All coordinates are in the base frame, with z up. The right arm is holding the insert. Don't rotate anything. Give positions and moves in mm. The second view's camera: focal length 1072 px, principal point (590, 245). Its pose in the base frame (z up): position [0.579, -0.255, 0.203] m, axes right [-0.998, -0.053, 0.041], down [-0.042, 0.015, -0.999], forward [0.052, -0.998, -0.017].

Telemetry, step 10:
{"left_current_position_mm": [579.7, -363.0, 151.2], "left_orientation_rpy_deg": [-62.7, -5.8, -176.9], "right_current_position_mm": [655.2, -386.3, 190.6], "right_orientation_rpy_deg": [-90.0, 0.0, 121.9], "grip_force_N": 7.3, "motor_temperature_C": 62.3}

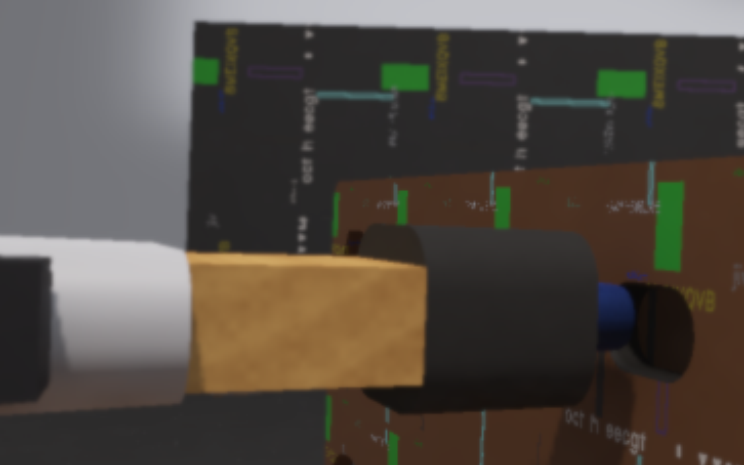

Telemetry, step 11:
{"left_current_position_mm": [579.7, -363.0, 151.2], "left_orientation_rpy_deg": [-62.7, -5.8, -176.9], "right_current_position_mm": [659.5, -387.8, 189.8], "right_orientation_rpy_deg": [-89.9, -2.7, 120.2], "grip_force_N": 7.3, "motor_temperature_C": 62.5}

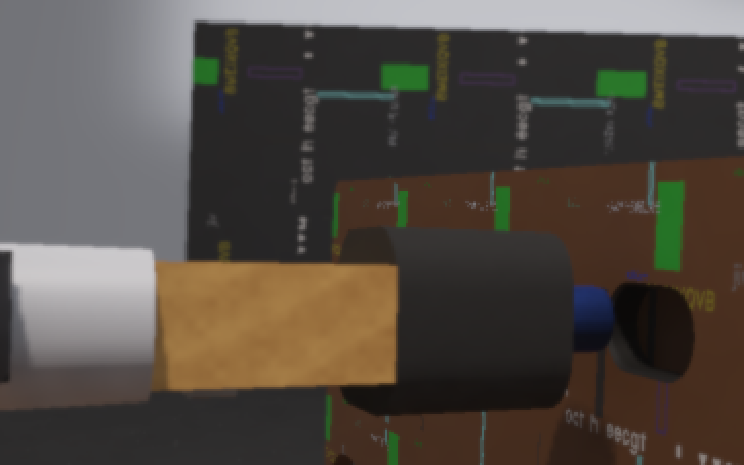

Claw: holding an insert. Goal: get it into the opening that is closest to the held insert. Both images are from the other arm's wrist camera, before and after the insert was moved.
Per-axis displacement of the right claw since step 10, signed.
[4.3, -1.5, -0.8]
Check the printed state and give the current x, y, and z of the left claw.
[579.7, -363.0, 151.2]
